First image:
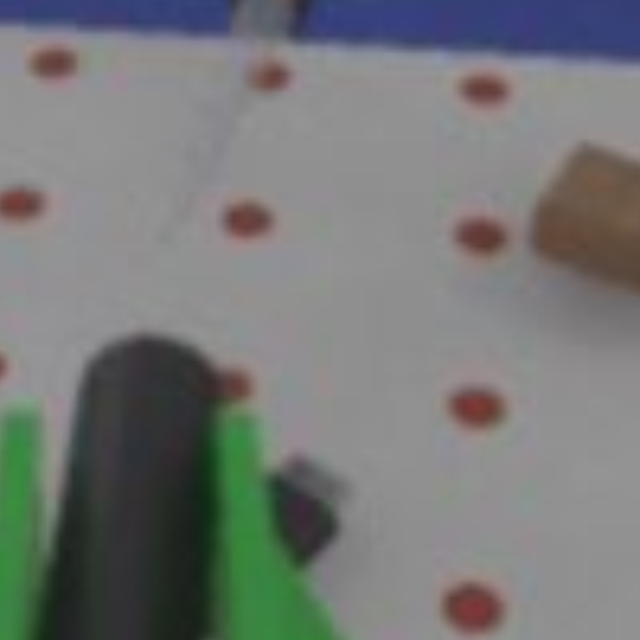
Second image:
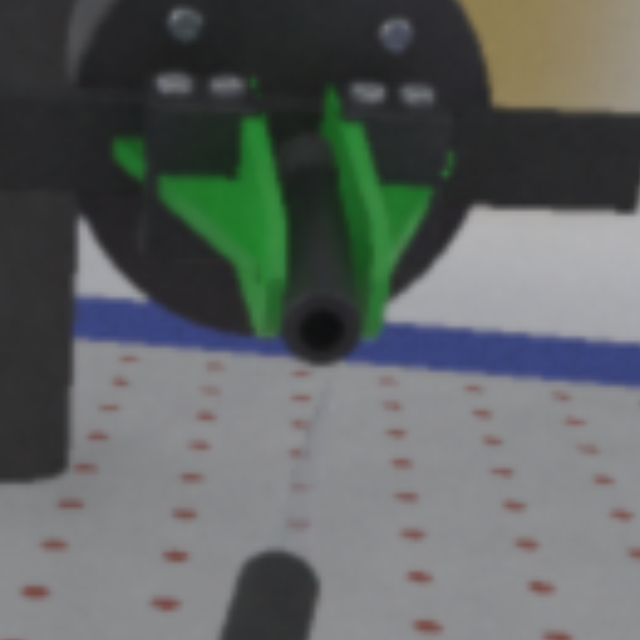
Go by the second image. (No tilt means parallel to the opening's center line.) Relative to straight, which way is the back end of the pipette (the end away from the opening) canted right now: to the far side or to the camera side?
Camera side

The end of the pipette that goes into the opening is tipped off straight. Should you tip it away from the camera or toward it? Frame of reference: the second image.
toward

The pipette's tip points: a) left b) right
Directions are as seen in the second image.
b

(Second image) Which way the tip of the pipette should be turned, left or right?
It should be turned to the left.

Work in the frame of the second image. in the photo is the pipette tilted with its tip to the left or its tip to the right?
right

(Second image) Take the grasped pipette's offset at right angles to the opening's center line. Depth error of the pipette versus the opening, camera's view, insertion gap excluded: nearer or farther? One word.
nearer
